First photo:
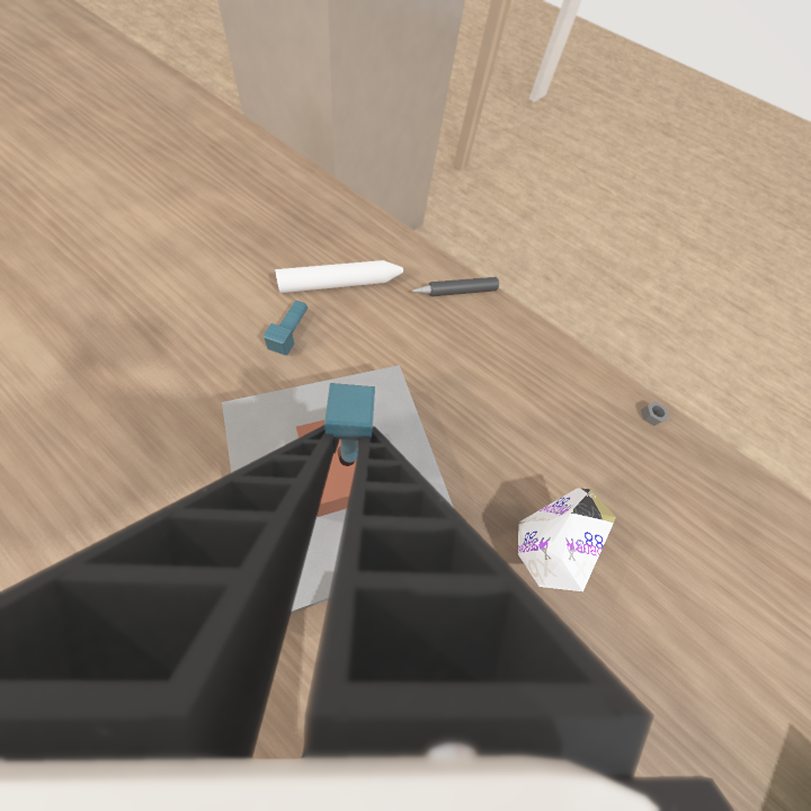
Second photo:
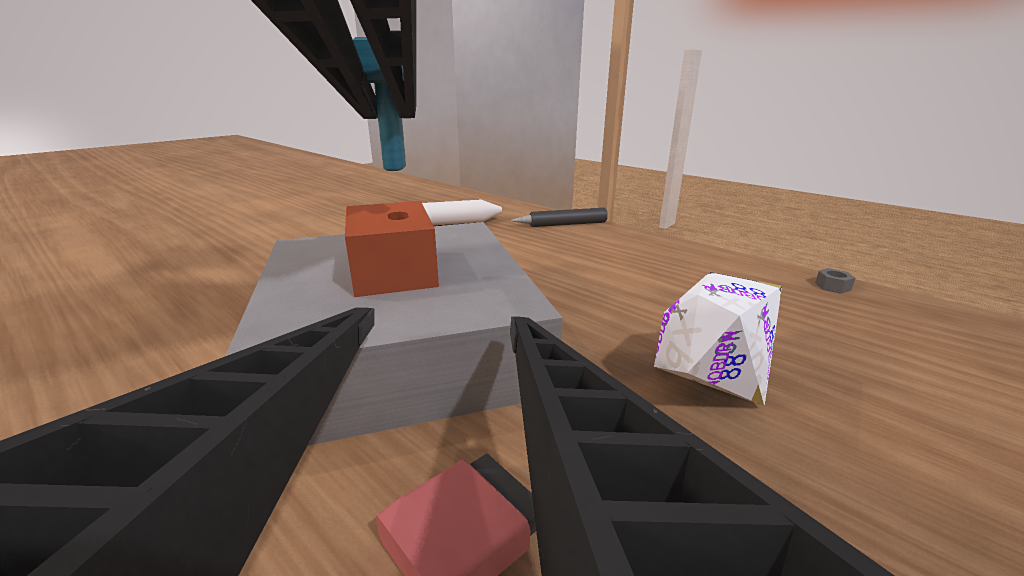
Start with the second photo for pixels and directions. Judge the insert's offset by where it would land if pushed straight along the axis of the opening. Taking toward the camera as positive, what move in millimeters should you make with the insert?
-6.1 mm
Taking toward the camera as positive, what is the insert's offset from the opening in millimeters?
6.1 mm
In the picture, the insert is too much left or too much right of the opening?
Too much right
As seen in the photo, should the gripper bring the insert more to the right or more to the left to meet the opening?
It should bring it more to the left.
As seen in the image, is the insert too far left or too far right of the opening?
Too far right
